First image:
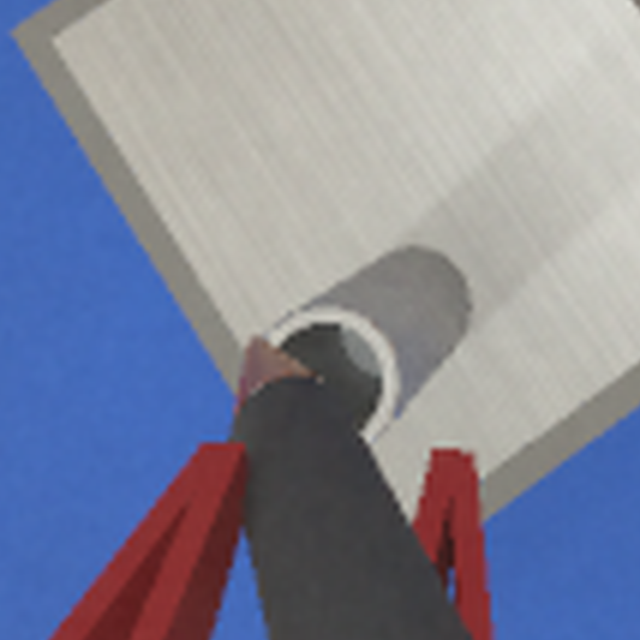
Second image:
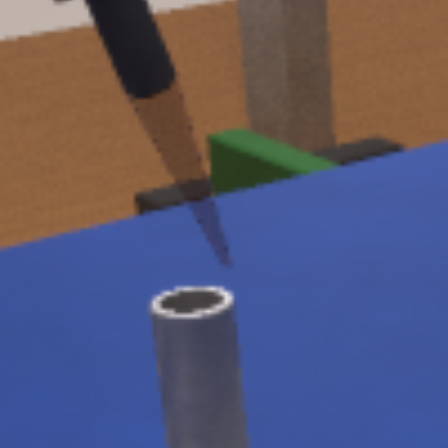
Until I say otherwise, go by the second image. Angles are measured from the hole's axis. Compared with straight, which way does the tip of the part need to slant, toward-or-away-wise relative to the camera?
Toward the camera
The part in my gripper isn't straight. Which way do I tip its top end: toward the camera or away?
Away from the camera.
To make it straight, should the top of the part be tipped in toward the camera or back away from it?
It should be tipped 11 degrees back away from the camera.
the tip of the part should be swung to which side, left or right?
left
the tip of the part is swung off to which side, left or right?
right
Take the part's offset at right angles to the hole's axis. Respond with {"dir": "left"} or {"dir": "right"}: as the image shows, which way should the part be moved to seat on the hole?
{"dir": "left"}
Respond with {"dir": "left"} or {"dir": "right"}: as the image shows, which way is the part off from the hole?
{"dir": "right"}
